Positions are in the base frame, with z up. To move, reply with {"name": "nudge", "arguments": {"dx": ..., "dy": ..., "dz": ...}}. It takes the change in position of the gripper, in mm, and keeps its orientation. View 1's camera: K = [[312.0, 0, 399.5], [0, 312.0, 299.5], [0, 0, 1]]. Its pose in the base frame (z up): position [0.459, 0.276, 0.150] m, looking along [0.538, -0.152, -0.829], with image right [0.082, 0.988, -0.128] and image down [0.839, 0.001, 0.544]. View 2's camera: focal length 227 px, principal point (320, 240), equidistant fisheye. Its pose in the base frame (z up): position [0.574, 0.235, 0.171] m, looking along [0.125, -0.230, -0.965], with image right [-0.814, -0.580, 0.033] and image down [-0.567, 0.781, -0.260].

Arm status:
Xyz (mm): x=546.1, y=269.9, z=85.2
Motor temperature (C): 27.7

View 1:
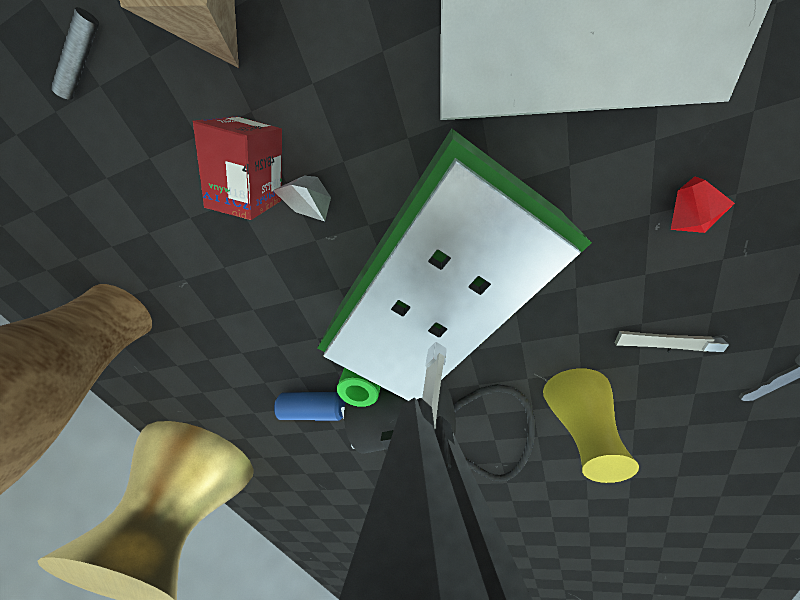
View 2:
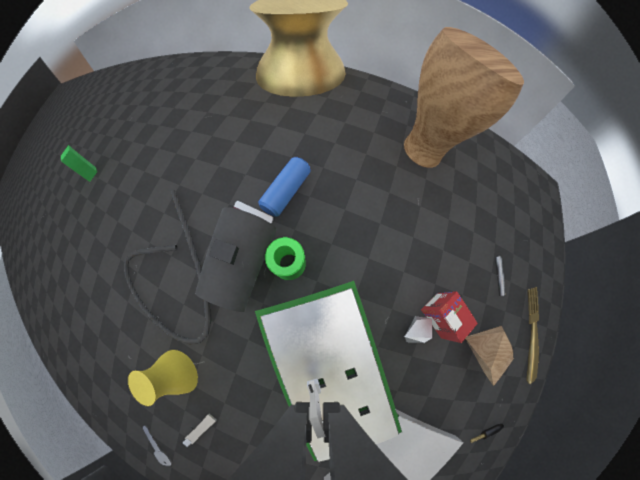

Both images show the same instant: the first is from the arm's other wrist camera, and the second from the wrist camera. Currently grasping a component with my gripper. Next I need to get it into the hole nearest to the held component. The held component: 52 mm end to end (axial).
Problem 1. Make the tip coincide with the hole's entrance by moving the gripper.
{"name": "nudge", "arguments": {"dx": -4.1, "dy": 0.0, "dz": -7.1}}
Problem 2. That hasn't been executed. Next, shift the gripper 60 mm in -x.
{"name": "nudge", "arguments": {"dx": -60.0, "dy": 0.0, "dz": 0.0}}
